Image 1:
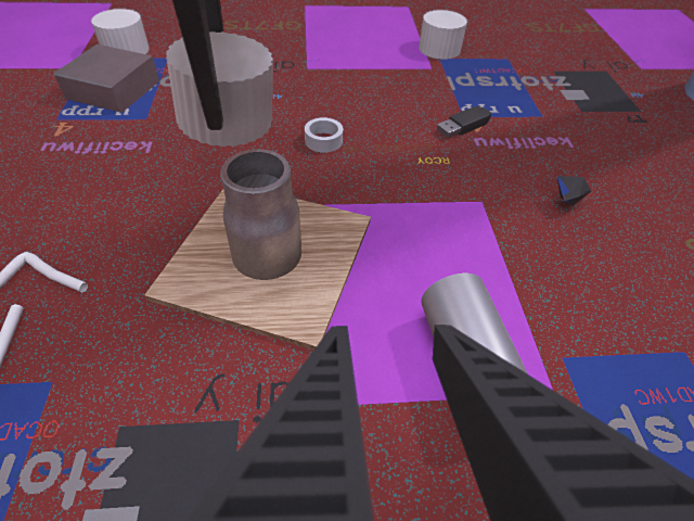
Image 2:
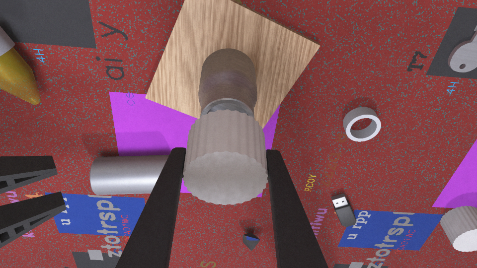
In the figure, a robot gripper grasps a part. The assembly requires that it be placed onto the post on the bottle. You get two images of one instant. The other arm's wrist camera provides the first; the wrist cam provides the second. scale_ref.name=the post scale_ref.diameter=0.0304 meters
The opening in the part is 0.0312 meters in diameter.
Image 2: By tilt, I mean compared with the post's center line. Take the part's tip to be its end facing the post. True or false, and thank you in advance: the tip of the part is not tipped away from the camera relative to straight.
True
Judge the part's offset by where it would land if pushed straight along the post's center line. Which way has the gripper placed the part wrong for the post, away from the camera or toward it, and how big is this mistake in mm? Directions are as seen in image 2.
Toward the camera, 9.1 mm.
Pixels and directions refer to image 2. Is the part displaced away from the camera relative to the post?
No
